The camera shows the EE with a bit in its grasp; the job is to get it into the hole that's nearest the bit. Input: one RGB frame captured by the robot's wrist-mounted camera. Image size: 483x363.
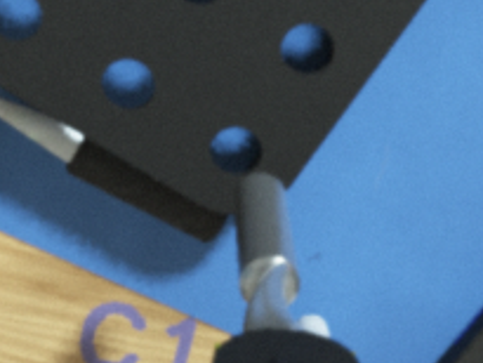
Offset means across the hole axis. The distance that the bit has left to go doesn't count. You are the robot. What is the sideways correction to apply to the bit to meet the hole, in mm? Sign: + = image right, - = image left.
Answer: -4 mm
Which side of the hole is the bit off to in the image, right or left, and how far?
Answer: Right, 4 mm
